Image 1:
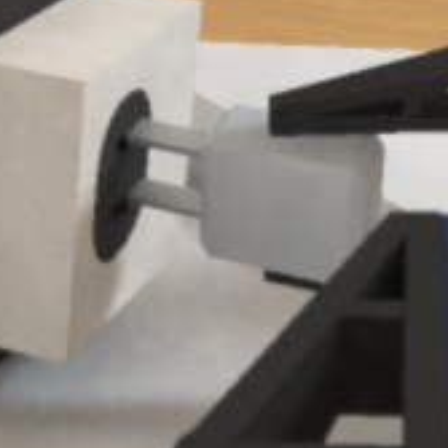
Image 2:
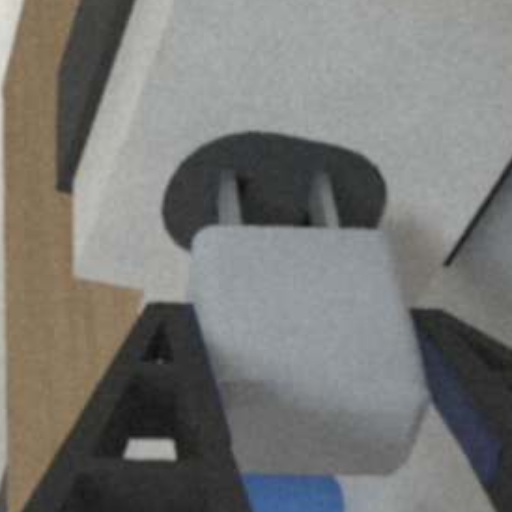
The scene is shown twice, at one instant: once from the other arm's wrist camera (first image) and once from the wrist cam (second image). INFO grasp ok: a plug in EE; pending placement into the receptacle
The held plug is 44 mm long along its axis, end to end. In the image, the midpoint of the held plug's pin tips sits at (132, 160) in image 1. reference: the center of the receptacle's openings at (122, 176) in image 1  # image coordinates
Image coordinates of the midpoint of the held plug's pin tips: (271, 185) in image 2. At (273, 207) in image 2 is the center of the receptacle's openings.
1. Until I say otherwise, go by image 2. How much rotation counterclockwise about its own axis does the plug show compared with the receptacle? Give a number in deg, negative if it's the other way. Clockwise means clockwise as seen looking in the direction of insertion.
12

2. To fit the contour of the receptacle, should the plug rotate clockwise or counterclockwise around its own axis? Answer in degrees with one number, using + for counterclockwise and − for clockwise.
-12

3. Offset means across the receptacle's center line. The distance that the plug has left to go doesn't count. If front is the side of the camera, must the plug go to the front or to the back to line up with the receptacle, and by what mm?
To the back, 4.1 mm.

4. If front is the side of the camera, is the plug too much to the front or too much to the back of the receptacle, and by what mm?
Too much to the front, 4.1 mm.
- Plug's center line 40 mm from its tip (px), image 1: (347, 207)
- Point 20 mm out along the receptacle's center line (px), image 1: (230, 199)
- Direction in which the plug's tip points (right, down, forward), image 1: [-0.96, -0.21, 0.18]
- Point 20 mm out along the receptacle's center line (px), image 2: (290, 310)
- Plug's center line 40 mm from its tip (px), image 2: (308, 412)
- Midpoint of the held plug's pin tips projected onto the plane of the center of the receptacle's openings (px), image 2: (271, 185)
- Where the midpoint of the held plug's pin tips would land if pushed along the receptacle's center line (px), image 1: (131, 160)
